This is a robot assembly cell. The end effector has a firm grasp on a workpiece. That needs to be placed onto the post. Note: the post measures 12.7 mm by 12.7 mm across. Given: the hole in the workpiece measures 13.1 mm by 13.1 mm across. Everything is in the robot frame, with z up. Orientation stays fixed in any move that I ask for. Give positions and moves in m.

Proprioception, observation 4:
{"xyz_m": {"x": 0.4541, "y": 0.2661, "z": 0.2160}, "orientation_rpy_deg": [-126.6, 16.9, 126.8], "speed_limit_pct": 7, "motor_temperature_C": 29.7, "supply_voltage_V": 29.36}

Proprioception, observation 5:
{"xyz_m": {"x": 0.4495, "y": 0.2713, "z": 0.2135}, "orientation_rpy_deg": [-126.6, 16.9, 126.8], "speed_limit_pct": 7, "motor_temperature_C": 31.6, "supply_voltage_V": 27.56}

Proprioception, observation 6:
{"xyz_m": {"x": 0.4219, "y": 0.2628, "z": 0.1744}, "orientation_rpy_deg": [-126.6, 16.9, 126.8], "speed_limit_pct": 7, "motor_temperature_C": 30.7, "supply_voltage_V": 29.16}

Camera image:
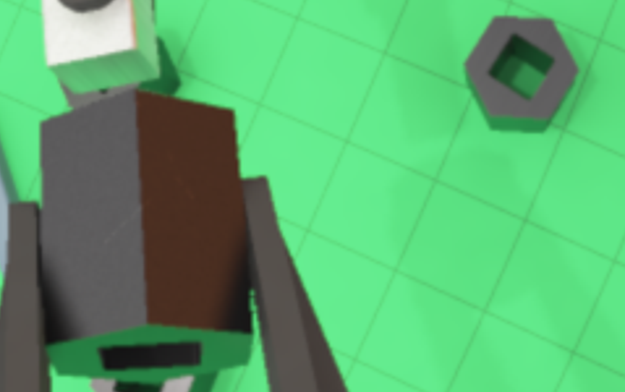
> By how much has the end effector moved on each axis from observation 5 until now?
{"x": -0.0276, "y": -0.0085, "z": -0.0391}
